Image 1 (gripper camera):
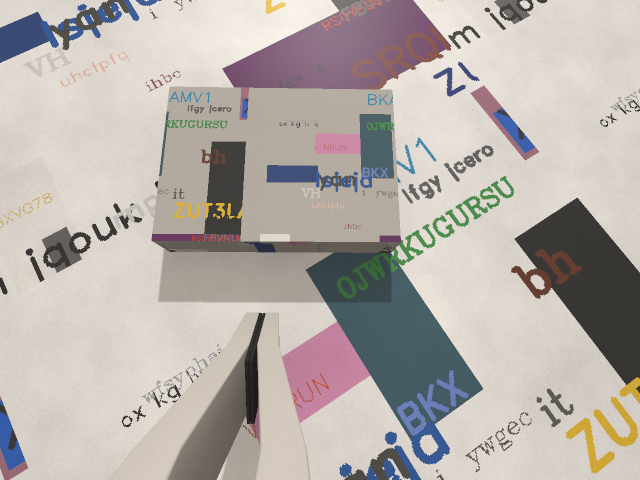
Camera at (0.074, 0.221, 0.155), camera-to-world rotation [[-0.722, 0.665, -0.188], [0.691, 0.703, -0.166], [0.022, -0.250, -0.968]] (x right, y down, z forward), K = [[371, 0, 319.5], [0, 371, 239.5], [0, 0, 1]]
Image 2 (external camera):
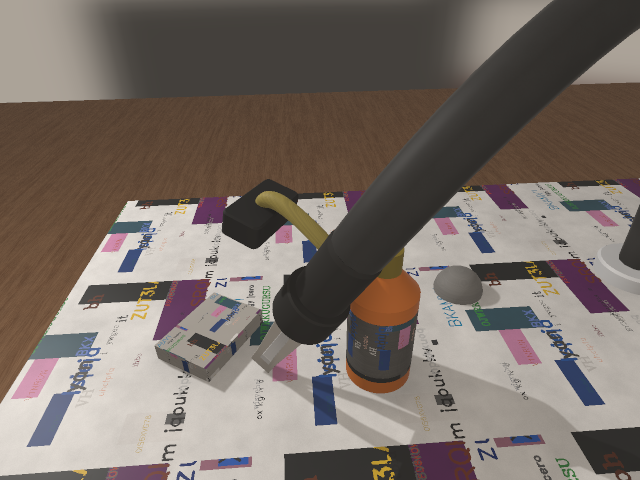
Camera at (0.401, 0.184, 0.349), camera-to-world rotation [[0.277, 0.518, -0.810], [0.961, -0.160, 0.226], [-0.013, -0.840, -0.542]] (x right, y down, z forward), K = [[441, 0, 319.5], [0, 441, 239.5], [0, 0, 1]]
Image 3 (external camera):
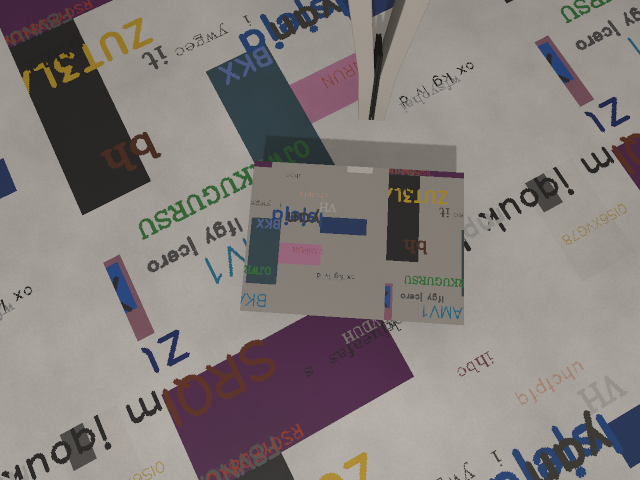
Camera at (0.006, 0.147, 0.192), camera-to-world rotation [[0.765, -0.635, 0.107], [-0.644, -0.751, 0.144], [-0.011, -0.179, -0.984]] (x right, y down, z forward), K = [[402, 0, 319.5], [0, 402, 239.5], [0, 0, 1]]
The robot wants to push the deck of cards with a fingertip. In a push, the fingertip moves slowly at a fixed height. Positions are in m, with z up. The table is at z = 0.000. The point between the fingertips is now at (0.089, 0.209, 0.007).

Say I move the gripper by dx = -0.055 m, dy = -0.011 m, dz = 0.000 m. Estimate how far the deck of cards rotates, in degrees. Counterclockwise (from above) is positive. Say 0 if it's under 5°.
21

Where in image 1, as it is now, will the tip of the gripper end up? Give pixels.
(343, 225)

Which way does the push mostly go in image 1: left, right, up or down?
up

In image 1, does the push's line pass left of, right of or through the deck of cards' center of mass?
Right of it
